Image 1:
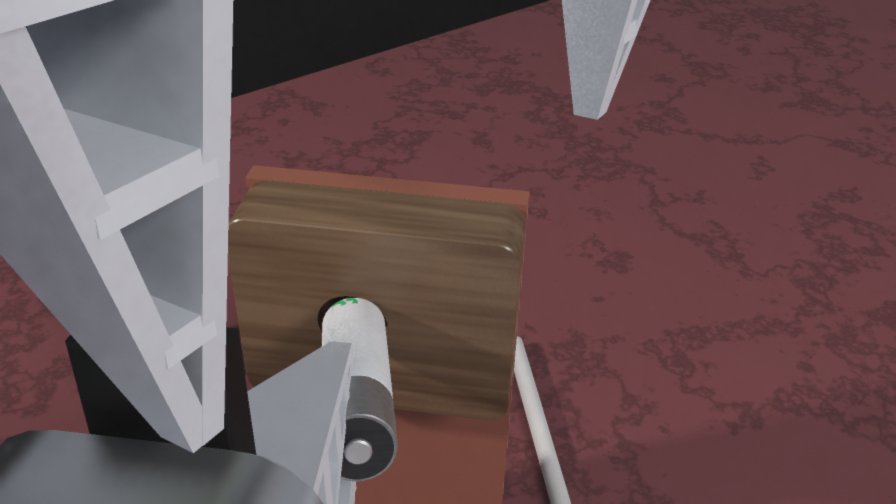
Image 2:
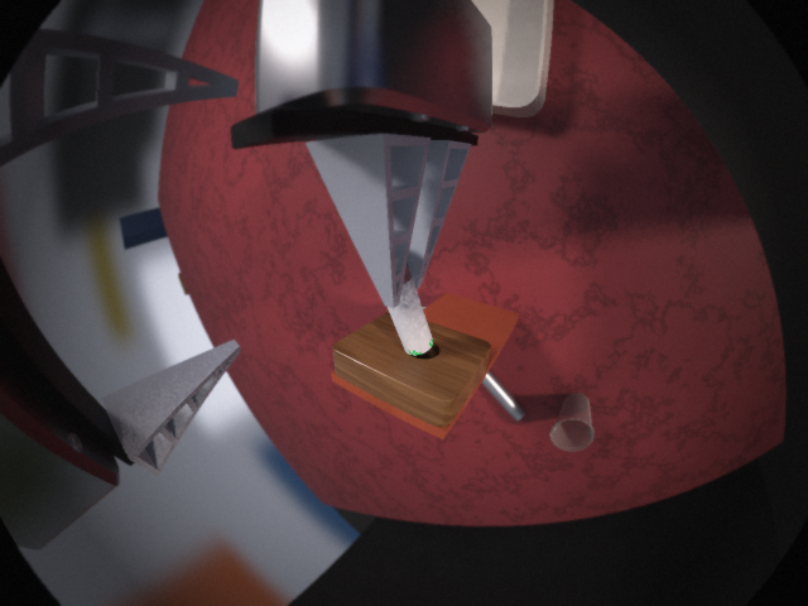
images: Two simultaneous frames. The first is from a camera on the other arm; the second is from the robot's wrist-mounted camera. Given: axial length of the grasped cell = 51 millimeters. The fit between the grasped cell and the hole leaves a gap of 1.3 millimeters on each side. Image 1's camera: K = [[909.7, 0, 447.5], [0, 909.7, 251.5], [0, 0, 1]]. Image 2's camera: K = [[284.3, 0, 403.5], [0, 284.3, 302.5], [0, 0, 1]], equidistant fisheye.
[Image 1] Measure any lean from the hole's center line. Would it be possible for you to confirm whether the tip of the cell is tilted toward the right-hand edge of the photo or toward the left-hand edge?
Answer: It is tilted toward the left-hand edge.
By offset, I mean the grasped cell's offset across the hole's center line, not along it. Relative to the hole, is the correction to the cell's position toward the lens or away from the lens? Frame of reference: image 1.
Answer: Away from the lens
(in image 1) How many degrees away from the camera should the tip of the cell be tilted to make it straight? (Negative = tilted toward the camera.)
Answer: -19°
